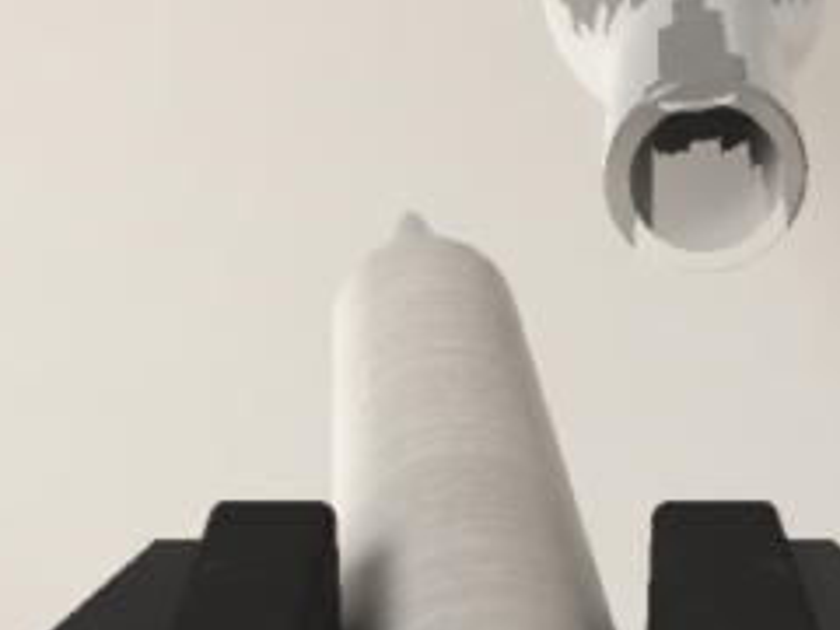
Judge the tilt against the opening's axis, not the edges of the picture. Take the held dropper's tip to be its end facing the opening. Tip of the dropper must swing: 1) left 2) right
2
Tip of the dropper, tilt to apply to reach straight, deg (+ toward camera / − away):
8°
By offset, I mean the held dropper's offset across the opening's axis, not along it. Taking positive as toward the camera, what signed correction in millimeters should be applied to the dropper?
+4.9 mm
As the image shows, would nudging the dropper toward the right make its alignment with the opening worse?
No
